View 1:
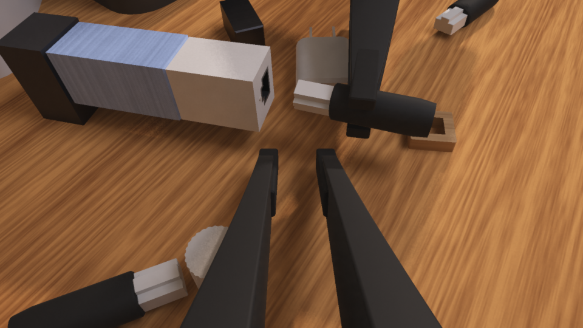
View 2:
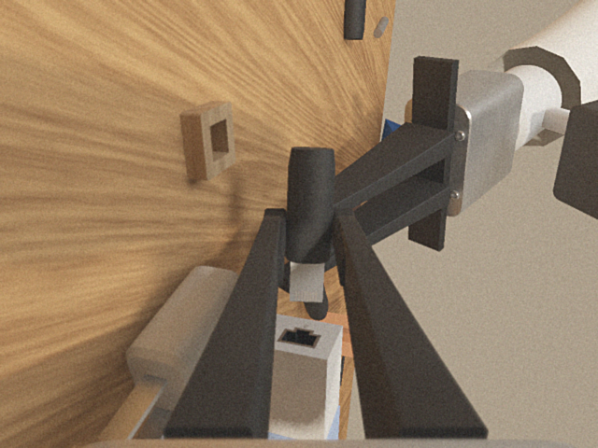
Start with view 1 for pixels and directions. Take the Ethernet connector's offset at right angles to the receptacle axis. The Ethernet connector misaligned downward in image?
Yes

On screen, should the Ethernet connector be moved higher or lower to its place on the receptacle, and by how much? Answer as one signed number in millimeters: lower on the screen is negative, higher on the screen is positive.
+1.6 mm

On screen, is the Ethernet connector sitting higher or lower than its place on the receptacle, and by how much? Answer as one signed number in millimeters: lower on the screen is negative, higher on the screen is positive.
-1.6 mm

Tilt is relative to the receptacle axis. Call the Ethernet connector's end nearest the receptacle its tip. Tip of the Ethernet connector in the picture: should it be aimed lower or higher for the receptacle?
lower

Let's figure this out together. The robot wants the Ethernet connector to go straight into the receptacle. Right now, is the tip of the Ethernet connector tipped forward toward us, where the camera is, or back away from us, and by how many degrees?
Back away from us, 3.2 degrees.

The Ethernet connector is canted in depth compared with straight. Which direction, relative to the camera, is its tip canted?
Away from the camera

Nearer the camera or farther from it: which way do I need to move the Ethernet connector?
Farther from it.

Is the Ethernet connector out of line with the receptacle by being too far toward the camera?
Yes
